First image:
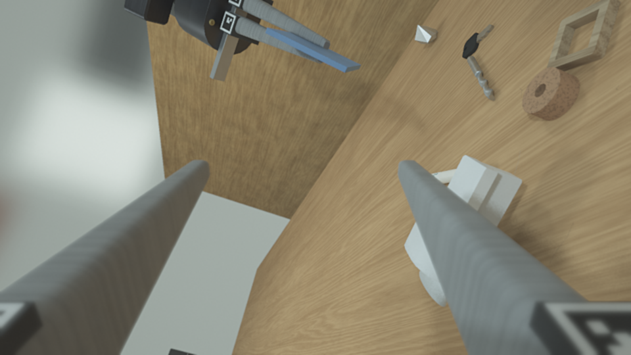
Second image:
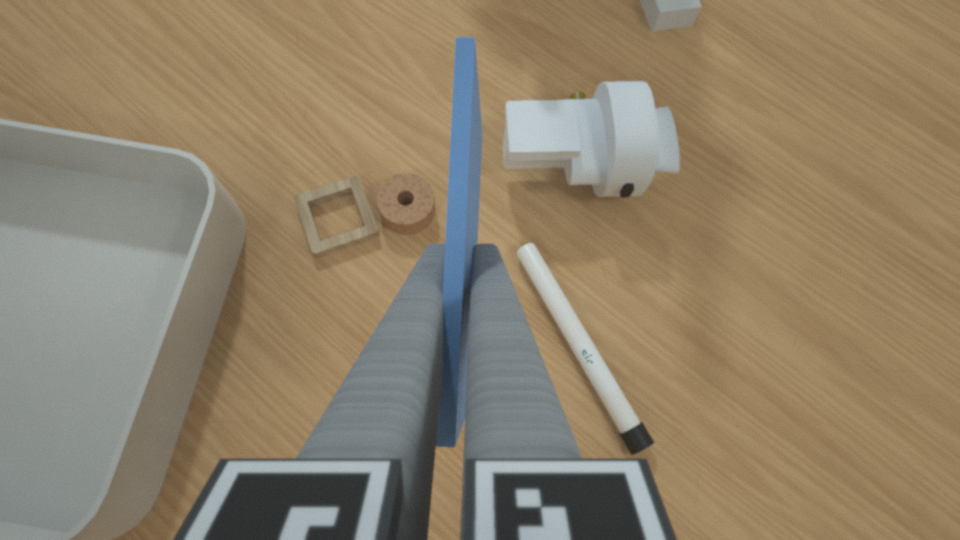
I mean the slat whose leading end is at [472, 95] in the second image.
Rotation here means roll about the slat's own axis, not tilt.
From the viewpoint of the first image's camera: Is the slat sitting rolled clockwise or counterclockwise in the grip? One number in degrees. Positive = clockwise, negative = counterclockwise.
+2
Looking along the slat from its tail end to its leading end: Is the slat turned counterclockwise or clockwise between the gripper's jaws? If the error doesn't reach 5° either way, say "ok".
ok
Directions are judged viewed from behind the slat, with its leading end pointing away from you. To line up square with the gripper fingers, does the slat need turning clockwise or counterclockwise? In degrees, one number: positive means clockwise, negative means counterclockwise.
+2
